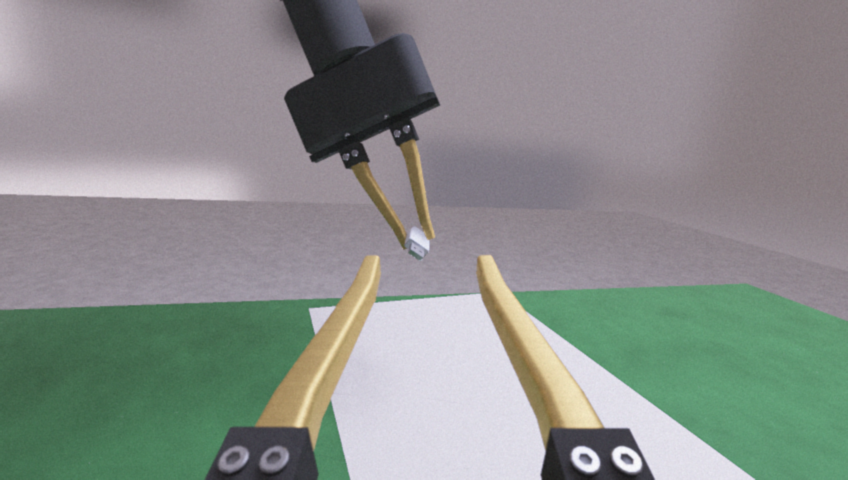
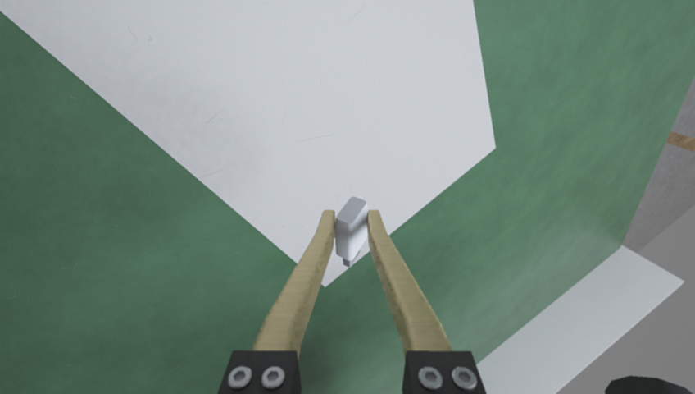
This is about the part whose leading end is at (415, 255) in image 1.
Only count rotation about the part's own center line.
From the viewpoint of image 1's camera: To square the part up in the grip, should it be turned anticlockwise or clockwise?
Clockwise

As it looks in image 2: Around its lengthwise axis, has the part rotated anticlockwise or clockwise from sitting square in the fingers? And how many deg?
29 degrees clockwise
